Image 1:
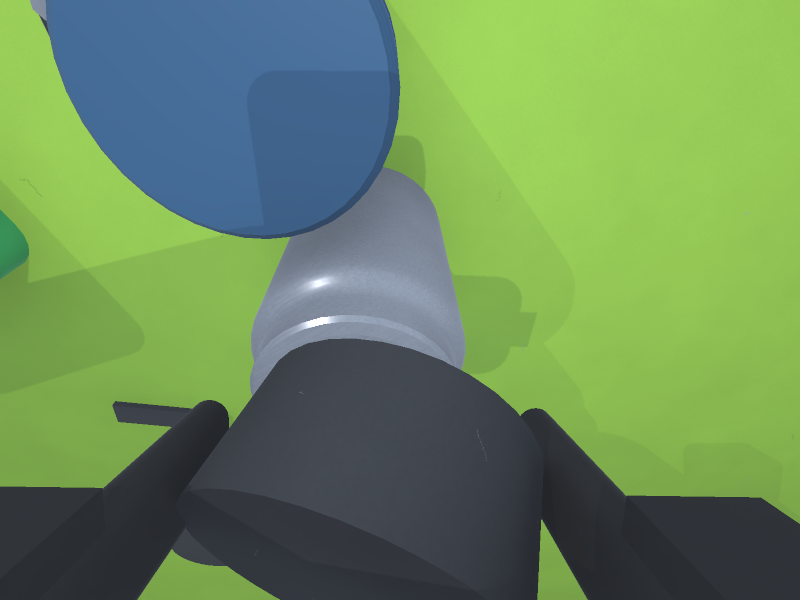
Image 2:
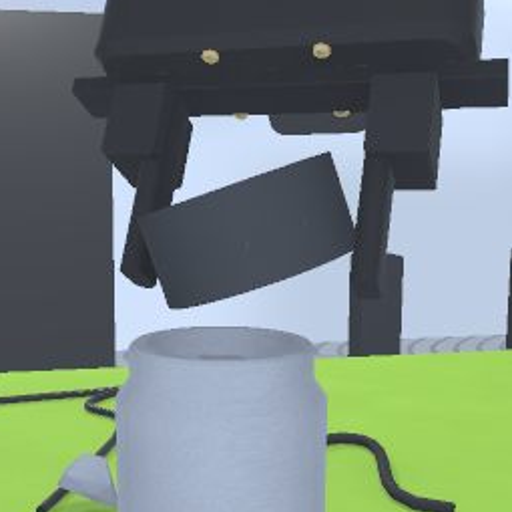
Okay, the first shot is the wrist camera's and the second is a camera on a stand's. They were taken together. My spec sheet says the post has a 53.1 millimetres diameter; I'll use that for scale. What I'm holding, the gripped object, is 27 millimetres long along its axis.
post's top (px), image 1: (355, 399)
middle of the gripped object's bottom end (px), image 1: (395, 441)
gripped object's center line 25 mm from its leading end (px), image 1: (346, 575)
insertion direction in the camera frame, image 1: [-0.02, -0.59, 0.81]
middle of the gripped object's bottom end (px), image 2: (263, 275)
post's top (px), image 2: (221, 341)
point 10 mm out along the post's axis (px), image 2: (221, 307)
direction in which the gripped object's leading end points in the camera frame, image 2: [0.33, 0.94, 0.11]
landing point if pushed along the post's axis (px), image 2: (262, 338)
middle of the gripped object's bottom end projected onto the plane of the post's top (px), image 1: (394, 375)

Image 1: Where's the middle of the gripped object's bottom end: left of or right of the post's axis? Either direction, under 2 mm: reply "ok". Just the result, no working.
right

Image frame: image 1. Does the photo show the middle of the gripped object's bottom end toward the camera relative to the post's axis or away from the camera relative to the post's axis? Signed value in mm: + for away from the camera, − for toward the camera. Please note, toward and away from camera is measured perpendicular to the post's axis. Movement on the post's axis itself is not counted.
-9.2

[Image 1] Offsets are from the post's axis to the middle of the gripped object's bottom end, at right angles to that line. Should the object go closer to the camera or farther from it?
Farther

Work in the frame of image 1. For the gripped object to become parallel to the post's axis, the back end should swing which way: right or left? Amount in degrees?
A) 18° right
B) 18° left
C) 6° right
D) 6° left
A

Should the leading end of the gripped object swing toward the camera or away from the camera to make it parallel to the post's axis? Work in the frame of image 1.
away

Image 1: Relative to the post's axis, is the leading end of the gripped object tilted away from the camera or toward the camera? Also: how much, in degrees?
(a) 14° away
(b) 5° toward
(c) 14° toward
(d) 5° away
b
